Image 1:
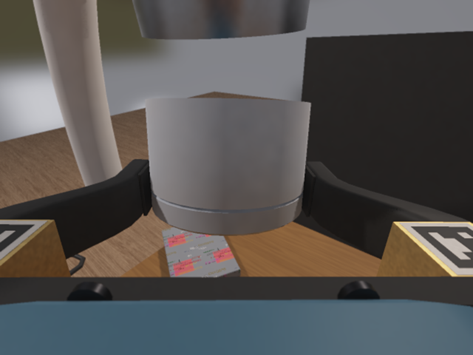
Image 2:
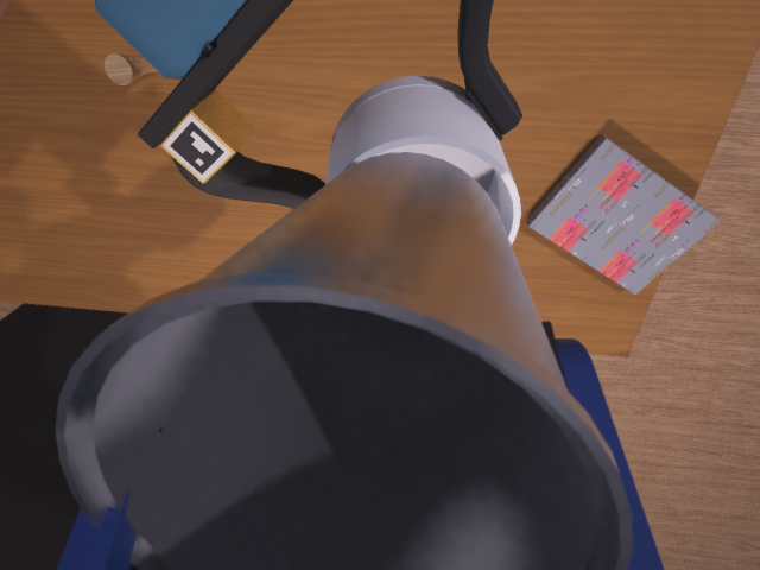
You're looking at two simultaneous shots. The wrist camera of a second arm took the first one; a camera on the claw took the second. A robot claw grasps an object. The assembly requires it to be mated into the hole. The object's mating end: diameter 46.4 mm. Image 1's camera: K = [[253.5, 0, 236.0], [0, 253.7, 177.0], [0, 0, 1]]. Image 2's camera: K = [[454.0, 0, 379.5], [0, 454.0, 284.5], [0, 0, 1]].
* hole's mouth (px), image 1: (228,102)
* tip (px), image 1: (224,30)
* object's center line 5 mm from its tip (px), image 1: (223,10)
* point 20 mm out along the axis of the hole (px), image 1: (229,39)
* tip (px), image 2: (404,252)
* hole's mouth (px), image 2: (419,228)
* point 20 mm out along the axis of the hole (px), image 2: (424,278)
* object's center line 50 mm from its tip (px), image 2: (362,397)
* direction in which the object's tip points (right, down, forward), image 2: [0.16, -0.47, 0.87]
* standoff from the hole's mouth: 19.7 mm
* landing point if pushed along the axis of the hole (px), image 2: (401,203)
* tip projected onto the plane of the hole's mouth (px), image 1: (223,101)
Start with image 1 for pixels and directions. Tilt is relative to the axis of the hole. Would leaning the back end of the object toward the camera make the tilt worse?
Yes
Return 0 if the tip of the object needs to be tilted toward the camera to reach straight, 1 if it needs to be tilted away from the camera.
0
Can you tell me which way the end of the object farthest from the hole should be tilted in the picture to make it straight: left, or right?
Right
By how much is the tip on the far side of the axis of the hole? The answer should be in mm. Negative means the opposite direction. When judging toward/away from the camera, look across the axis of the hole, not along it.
-10.0
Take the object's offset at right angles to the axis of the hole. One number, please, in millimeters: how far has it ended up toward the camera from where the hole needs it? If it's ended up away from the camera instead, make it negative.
+10.0 mm
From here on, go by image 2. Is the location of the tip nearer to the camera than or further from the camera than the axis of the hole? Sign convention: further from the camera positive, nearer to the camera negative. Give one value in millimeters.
-9.1
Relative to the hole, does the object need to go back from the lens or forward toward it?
Back from the lens, 9.1 mm.
